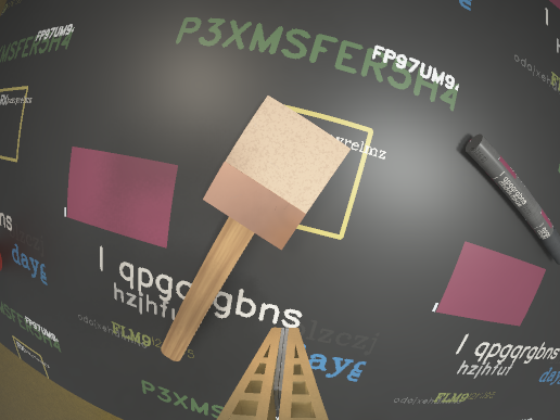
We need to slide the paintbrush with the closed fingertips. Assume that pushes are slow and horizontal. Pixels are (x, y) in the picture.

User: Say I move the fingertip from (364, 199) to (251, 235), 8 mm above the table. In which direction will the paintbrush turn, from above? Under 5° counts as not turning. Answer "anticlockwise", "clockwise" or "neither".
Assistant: neither
